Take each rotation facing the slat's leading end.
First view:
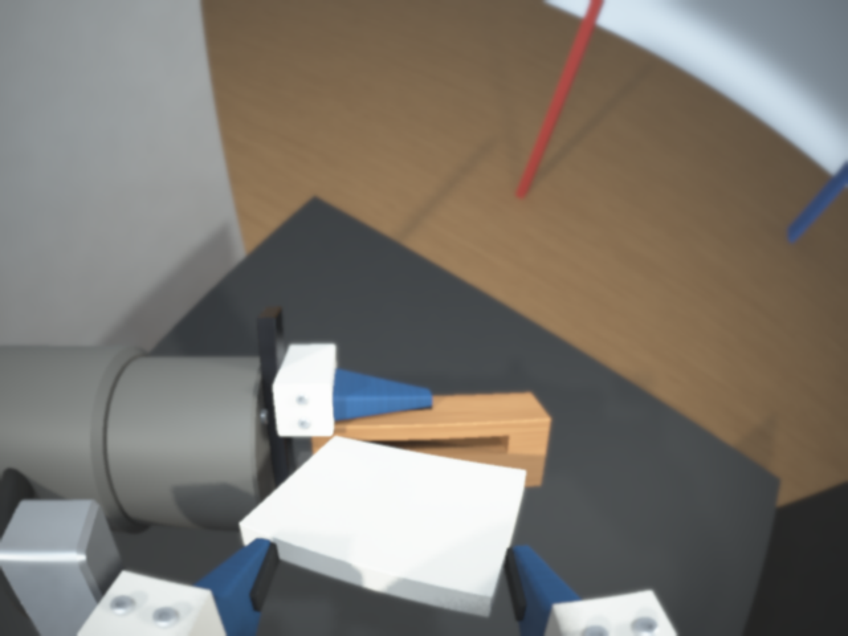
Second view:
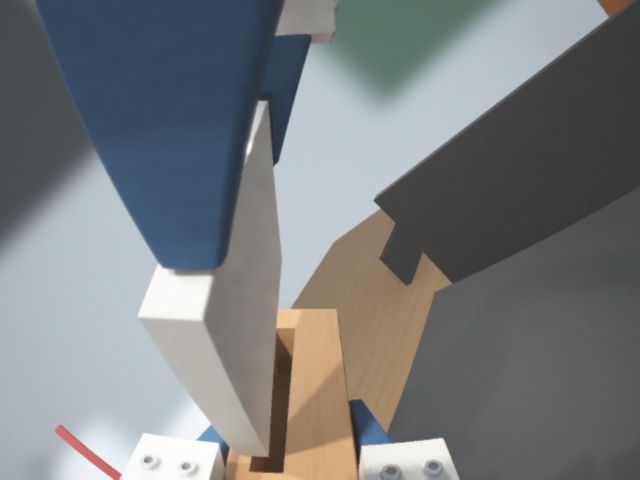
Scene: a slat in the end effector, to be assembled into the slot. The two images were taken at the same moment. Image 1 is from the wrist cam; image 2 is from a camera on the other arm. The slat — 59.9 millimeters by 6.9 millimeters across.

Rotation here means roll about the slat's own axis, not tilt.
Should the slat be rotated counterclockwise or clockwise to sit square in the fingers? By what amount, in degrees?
0°
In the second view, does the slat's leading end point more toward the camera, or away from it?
Away
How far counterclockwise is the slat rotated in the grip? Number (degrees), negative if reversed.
0
